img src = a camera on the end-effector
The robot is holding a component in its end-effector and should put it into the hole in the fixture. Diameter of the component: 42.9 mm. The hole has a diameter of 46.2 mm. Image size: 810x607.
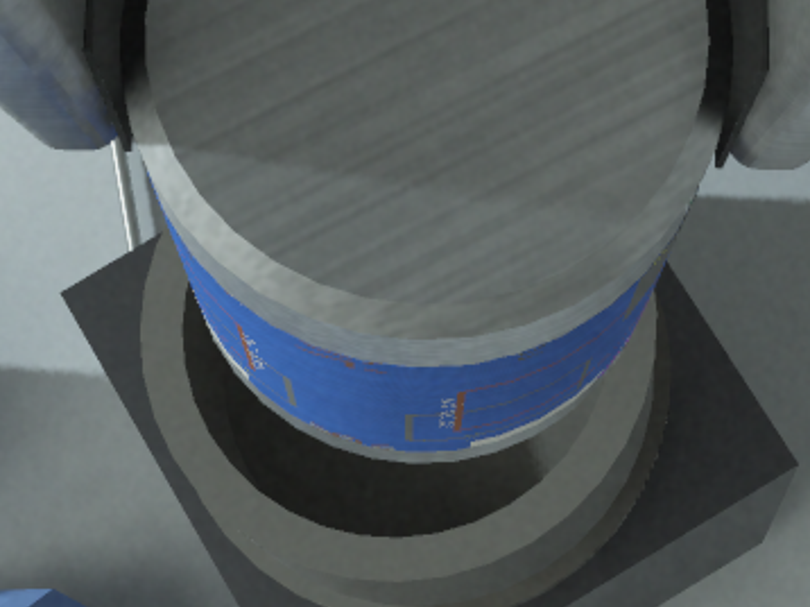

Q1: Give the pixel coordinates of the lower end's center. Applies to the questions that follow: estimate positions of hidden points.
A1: [422, 239]
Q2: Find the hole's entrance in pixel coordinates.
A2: [396, 322]
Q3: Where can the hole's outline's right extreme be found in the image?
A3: [612, 318]
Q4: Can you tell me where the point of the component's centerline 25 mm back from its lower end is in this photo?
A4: [424, 157]
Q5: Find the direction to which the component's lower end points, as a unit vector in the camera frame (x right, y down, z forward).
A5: [-0.02, 0.22, 0.98]
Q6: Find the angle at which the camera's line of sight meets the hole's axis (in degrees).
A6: 14
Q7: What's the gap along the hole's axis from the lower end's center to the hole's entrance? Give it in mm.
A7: Hard to tell from nearly end-on: roughly 14 to 38 mm. A side view would settle it.
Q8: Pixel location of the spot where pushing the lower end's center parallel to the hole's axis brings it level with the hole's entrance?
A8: [448, 314]
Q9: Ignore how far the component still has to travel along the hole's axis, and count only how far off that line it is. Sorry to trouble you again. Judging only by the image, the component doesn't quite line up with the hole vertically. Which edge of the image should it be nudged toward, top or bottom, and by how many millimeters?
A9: Bottom, 0.7 mm
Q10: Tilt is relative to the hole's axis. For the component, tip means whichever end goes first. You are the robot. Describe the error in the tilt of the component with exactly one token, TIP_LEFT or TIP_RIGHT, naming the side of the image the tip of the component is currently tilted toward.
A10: TIP_LEFT
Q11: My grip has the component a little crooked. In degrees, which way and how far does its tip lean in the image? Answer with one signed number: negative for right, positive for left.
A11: 6°
